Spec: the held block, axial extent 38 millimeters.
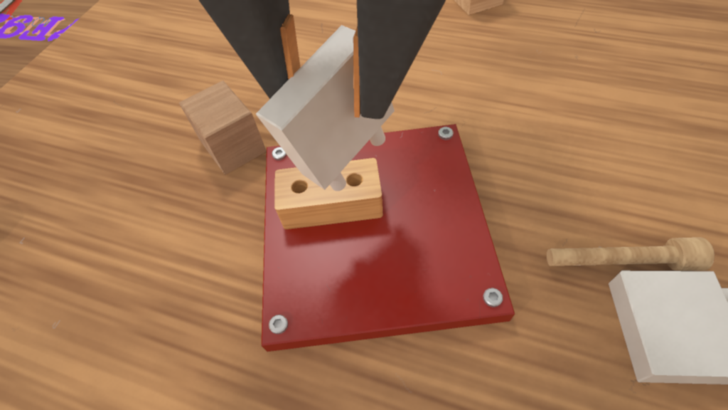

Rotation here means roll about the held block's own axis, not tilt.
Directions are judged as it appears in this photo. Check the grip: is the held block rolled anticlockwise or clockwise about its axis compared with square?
Clockwise
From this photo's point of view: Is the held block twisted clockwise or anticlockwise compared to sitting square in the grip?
Clockwise
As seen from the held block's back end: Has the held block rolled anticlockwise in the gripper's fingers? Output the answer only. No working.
No
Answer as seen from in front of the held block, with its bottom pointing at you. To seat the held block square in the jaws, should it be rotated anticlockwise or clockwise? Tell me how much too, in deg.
Clockwise, 30°
